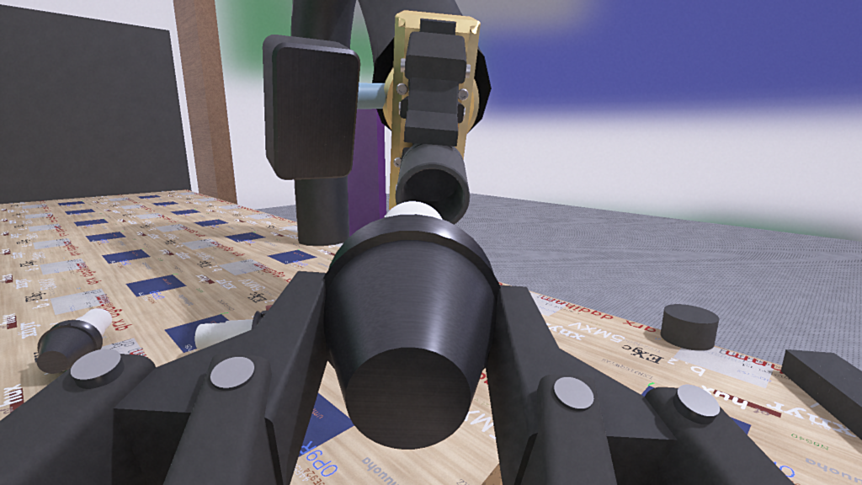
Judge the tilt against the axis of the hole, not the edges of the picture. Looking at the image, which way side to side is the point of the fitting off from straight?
Left
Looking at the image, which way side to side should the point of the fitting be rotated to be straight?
Right
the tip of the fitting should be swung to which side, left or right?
right
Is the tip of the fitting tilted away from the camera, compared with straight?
Yes
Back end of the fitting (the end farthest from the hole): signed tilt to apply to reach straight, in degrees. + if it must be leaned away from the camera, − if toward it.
11°
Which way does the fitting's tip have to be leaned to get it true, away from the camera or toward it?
Toward
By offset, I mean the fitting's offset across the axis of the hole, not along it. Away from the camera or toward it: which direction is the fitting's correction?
Toward the camera.
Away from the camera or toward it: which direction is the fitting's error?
Away from the camera.
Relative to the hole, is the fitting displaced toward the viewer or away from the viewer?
Away from the viewer
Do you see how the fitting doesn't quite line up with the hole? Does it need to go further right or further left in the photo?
It needs to go further right.
